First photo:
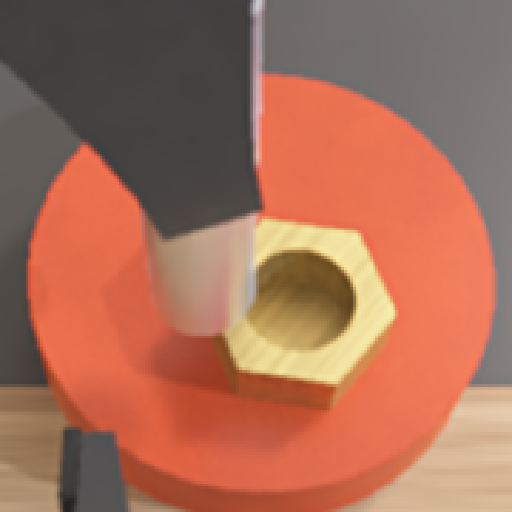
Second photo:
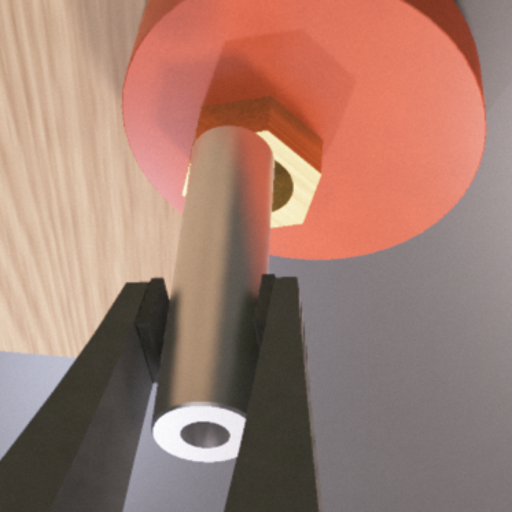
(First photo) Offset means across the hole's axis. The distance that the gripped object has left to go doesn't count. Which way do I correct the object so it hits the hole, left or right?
right
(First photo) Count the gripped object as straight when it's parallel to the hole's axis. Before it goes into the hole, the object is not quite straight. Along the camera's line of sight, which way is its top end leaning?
Away from the camera
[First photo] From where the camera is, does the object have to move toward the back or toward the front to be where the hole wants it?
back
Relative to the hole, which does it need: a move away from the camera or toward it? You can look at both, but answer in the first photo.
away
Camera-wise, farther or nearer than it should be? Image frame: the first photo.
Nearer
